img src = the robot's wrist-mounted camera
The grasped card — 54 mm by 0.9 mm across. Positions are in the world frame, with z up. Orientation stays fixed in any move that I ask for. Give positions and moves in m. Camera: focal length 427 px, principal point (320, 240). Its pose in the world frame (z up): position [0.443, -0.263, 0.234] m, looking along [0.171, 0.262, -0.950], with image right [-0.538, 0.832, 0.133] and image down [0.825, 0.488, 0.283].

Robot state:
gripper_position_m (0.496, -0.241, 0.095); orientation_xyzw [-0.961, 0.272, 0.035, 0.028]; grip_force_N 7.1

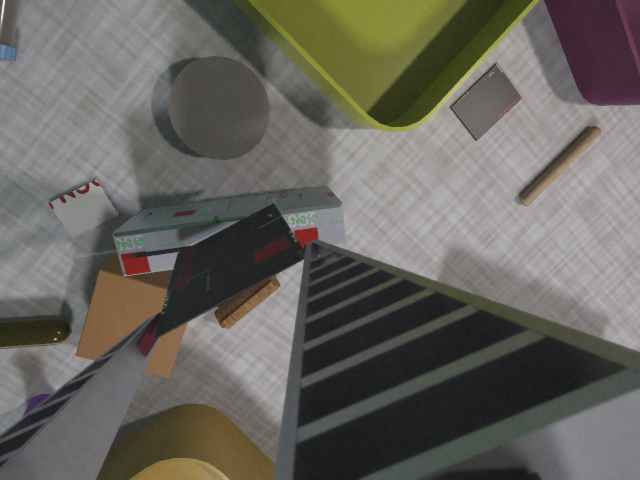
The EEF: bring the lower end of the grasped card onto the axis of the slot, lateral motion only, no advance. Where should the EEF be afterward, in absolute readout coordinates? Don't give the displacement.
(0.516, -0.252, 0.095)
